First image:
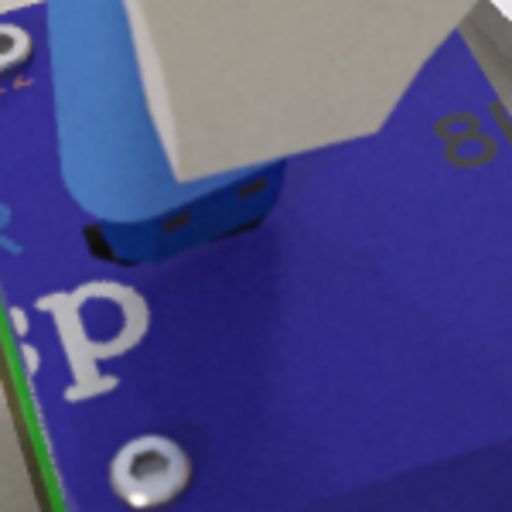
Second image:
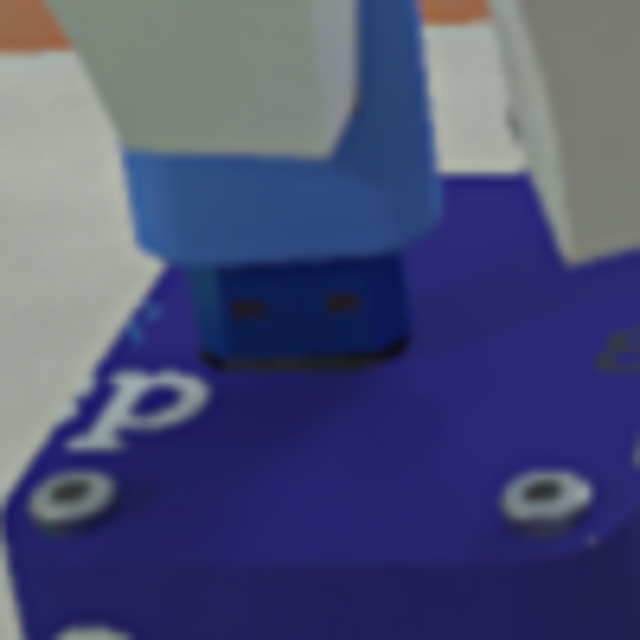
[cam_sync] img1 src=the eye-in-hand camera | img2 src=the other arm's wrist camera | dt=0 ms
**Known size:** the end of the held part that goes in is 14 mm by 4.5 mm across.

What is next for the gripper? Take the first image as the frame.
Swing the held part's top 4° left and 5° to the far side, pivoting on its tip. Turn it 11° clockwise, as seen from its top. Move the held part 1.3 mm left and 1.3 mm to the far side. Then guide it straight in.
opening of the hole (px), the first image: (182, 223)
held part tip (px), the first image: (200, 218)
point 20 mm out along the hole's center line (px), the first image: (154, 29)
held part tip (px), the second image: (306, 340)
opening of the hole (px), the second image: (301, 353)
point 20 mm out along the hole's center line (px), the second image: (256, 80)
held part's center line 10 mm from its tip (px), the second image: (288, 213)
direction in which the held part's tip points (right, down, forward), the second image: [0.07, 0.88, 0.47]
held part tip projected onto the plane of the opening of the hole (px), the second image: (309, 363)
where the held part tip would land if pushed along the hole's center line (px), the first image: (202, 233)

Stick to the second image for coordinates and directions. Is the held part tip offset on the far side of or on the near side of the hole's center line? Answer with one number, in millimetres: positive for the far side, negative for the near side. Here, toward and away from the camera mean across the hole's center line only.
-1.8

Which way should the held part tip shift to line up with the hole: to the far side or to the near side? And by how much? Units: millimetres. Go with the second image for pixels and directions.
1.8 mm to the far side
